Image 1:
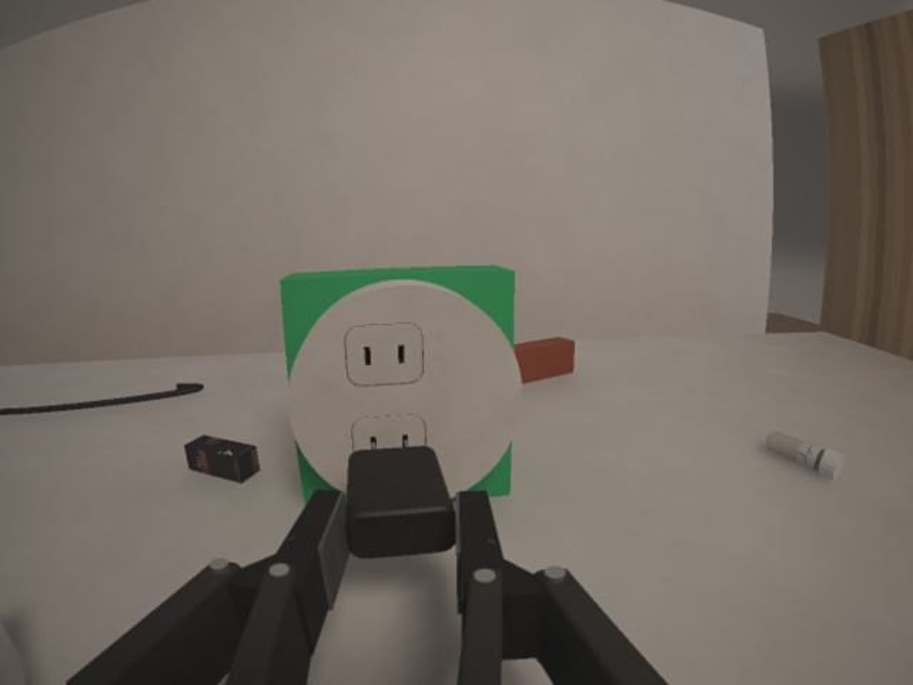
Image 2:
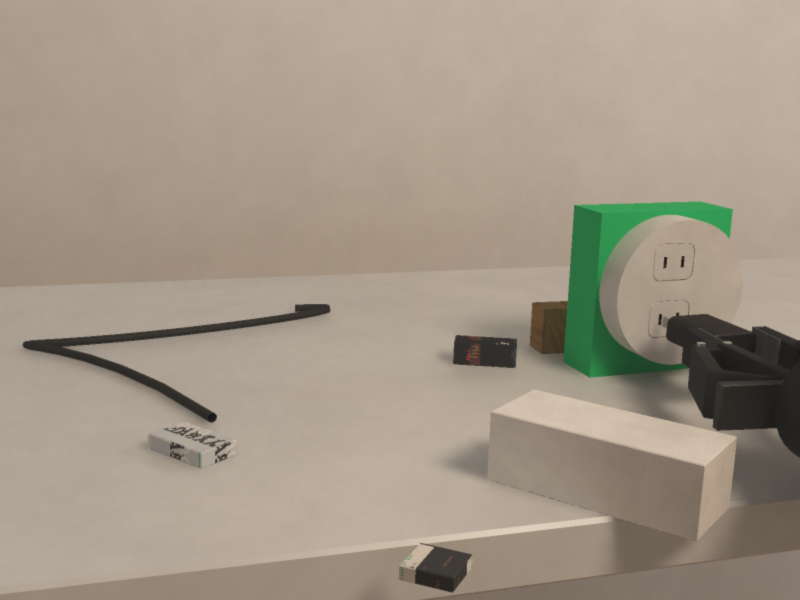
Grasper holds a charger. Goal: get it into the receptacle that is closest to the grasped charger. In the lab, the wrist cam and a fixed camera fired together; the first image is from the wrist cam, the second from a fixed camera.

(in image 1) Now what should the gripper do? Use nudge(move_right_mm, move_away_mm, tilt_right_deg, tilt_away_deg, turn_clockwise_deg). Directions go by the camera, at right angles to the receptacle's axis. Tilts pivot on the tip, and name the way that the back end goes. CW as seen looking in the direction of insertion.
nudge(0.0, -0.3, 0, 0, 0)
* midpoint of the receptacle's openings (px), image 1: [389, 443]
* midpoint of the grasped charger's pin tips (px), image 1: [390, 448]
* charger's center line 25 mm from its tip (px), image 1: [394, 477]
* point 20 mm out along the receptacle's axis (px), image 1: [392, 466]
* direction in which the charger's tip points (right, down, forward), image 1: [-0.18, -0.24, 0.95]
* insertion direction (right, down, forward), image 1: [-0.18, -0.24, 0.95]
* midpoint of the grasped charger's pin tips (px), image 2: [671, 320]
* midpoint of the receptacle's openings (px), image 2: [668, 318]
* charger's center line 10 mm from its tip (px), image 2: [681, 324]
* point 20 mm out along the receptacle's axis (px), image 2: [687, 326]
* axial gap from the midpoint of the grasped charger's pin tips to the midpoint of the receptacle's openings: 3.5 mm
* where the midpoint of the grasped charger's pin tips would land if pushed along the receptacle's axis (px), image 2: [668, 319]
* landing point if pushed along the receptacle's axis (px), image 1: [389, 444]
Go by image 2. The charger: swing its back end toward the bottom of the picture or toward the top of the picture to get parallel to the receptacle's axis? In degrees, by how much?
0°
